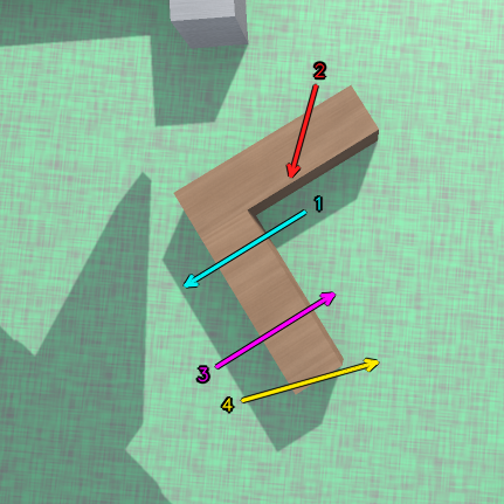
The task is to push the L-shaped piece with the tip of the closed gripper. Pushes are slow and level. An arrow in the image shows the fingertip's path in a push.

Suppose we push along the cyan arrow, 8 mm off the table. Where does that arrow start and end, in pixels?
From (304, 212) to (186, 285)

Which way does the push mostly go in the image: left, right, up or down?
left

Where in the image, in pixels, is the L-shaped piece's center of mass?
(277, 227)

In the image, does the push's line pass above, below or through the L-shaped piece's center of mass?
Through it

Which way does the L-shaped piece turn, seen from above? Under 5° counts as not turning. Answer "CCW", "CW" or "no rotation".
no rotation
